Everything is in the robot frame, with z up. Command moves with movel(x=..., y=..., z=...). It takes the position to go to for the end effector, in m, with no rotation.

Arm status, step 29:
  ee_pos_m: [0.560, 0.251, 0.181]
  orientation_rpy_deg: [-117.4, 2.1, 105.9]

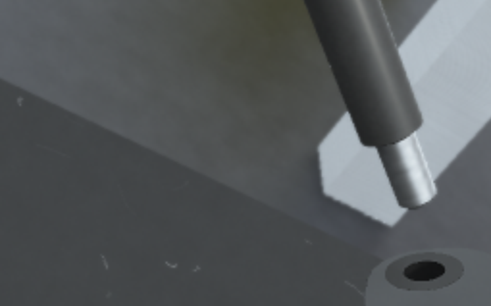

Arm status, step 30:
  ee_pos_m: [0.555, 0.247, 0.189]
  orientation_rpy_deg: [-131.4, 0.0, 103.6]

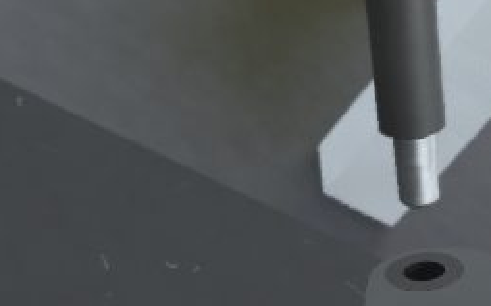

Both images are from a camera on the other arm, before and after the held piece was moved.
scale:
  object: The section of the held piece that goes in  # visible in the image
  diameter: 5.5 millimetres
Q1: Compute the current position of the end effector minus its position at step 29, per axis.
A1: [-0.005, -0.004, 0.008]

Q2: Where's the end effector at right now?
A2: [0.555, 0.247, 0.189]
